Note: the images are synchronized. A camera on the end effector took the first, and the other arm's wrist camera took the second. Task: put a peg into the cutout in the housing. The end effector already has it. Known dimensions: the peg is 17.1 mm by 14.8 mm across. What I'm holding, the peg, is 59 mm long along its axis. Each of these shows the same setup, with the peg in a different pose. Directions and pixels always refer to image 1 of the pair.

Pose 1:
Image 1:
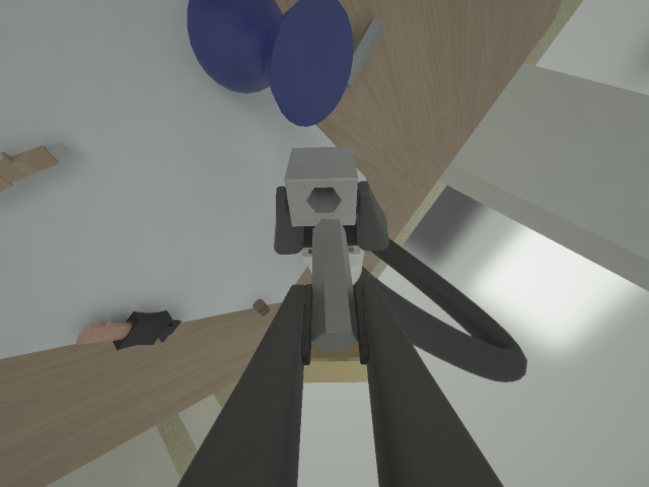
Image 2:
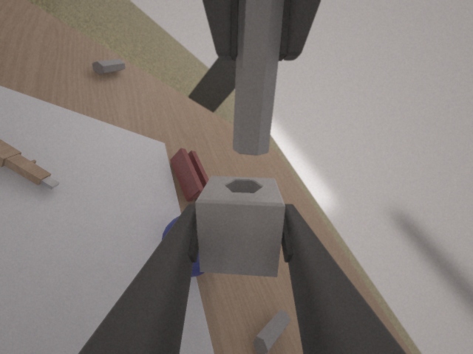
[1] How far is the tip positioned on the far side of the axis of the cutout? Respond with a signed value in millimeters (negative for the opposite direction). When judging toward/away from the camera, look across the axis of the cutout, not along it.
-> 4

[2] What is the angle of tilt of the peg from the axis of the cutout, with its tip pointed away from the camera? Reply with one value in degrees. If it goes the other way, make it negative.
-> 0.1

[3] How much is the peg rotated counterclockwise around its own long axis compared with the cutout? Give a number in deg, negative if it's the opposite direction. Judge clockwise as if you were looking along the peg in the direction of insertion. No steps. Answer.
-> -8.2

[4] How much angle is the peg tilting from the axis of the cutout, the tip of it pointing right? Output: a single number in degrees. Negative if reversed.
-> -2.0

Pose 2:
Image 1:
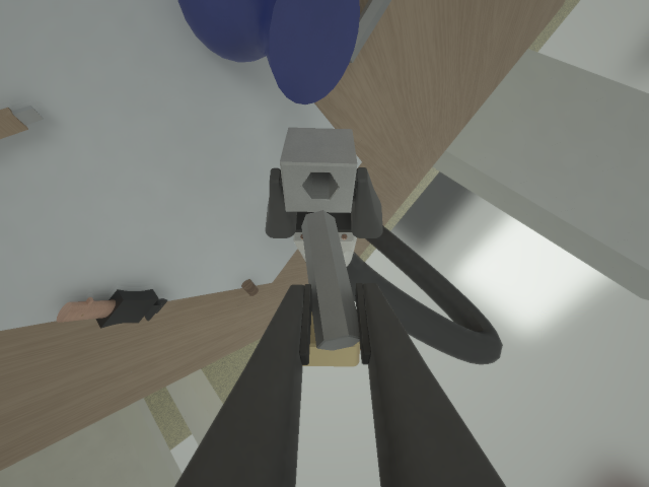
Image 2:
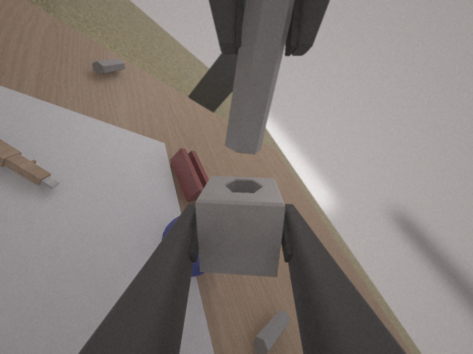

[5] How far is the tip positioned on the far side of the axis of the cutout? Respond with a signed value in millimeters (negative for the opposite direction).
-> 6

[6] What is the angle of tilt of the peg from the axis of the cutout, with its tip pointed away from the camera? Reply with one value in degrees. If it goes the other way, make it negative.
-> -4.3

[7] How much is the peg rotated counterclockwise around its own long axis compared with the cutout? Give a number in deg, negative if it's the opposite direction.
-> 13.1

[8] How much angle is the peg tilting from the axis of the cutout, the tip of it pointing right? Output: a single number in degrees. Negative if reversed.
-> -9.3

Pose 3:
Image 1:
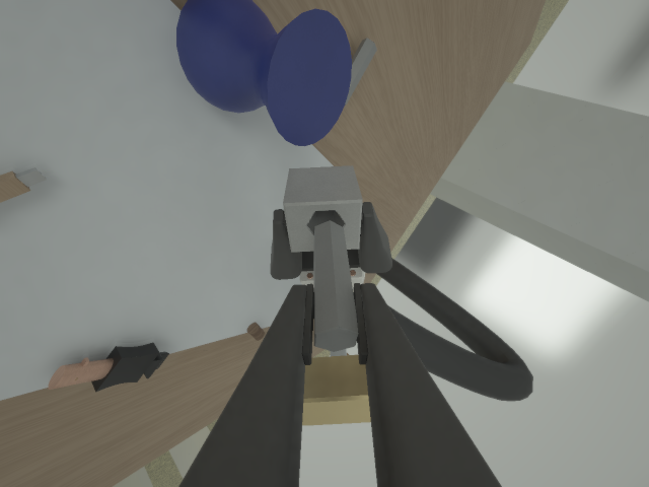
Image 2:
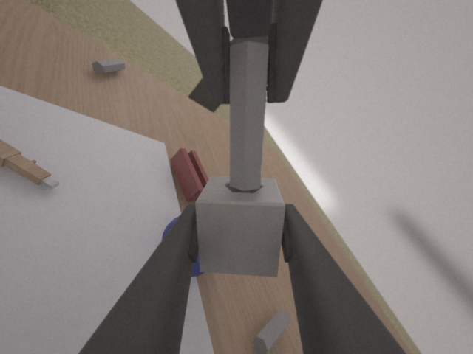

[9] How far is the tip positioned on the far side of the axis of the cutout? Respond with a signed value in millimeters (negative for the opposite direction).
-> 4

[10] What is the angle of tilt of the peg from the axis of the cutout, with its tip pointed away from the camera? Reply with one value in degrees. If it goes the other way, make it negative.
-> 0.0

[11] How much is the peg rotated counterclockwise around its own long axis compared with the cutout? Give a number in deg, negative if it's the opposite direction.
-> 23.9

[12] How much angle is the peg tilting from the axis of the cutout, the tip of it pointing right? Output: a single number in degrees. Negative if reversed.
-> 0.0

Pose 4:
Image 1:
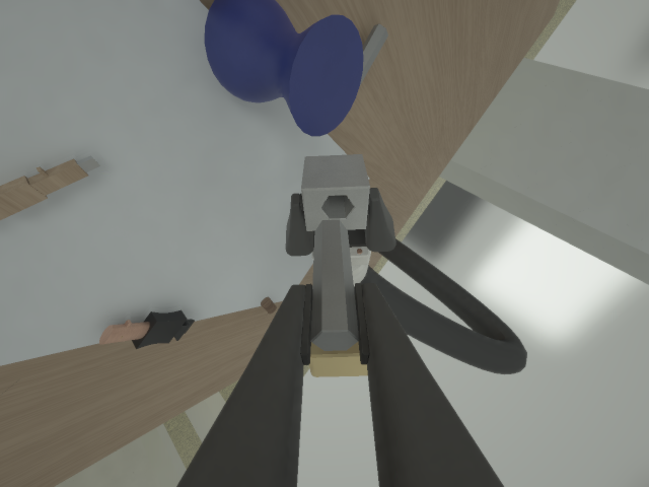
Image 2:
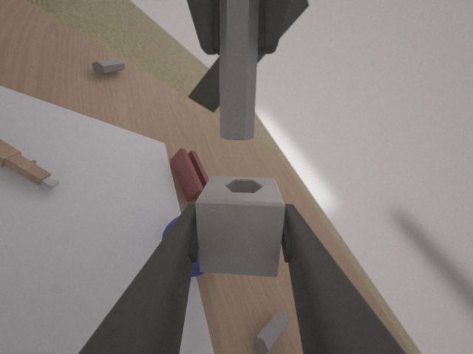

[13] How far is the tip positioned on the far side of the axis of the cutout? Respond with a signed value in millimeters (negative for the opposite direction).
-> -4

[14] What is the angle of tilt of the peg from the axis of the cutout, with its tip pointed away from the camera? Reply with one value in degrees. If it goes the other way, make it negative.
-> 1.8

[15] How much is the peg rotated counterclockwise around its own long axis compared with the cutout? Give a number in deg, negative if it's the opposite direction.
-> -0.5

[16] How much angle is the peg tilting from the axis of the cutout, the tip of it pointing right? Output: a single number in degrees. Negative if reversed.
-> -0.2
